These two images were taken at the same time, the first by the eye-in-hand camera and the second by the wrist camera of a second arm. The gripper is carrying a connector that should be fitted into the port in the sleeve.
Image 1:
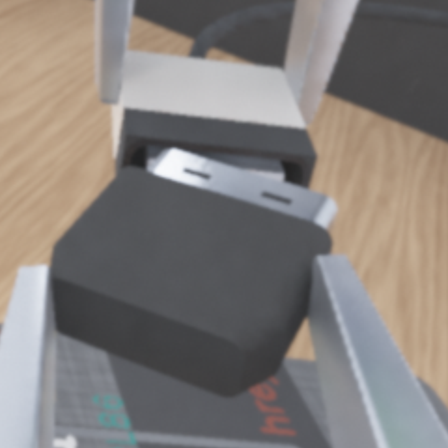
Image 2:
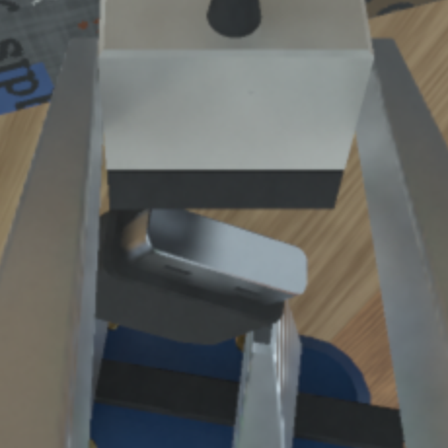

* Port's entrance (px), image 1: (216, 175)
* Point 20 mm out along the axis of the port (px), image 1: (231, 241)
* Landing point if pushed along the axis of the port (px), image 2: (235, 205)

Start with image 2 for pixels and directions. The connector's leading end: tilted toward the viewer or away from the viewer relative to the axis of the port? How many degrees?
Toward, 7°

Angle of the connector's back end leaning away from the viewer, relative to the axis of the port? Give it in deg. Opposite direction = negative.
+7
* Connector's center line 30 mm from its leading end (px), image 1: (157, 313)
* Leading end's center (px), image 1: (244, 191)

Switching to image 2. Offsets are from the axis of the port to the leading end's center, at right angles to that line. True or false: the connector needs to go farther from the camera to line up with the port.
True
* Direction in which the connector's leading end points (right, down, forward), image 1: [0.46, -0.54, 0.71]

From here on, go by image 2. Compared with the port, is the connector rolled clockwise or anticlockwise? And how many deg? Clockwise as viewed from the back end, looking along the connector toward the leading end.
Anticlockwise, 6°

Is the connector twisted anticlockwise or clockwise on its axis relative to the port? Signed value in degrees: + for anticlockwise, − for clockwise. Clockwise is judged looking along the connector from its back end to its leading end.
+6

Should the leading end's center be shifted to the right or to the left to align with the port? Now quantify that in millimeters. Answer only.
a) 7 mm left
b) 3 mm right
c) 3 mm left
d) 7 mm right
c

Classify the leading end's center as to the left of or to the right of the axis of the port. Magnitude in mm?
Right, 3 mm
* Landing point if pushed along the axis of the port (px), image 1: (233, 149)

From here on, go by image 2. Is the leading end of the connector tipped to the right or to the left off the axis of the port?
Right

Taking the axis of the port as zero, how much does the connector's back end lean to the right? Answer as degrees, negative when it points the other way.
-29
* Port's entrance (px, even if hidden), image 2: (220, 174)
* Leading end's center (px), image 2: (230, 249)

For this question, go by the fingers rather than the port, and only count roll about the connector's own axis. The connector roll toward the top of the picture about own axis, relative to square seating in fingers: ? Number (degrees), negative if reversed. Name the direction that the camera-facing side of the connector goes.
-3

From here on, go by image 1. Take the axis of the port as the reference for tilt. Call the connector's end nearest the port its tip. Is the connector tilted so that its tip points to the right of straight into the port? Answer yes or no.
yes

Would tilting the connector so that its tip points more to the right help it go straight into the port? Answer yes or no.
no
